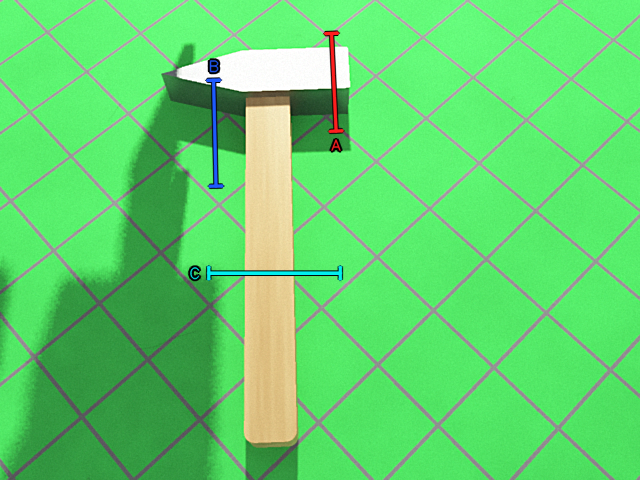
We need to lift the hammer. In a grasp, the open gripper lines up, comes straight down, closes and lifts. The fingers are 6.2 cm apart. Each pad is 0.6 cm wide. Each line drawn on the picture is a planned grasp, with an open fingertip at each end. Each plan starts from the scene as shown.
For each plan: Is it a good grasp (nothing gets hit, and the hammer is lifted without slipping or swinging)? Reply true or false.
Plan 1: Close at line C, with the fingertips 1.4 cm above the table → false
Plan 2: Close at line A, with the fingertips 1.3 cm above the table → true
